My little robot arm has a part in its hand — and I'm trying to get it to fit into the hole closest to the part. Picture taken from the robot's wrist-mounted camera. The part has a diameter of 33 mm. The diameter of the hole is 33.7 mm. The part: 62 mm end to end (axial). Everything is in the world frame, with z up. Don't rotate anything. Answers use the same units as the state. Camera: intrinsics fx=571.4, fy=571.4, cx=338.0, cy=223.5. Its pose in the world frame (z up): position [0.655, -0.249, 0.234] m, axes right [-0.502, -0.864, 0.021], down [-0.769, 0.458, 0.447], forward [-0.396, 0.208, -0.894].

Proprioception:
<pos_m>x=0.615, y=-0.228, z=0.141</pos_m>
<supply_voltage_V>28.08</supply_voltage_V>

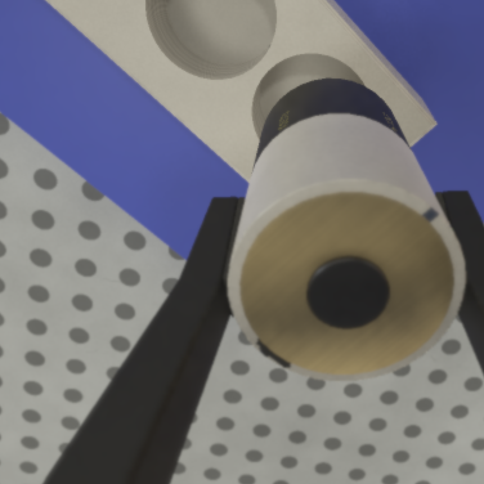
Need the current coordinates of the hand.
x=0.615, y=-0.228, z=0.141

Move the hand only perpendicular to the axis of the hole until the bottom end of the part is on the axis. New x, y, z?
x=0.617, y=-0.223, z=0.141
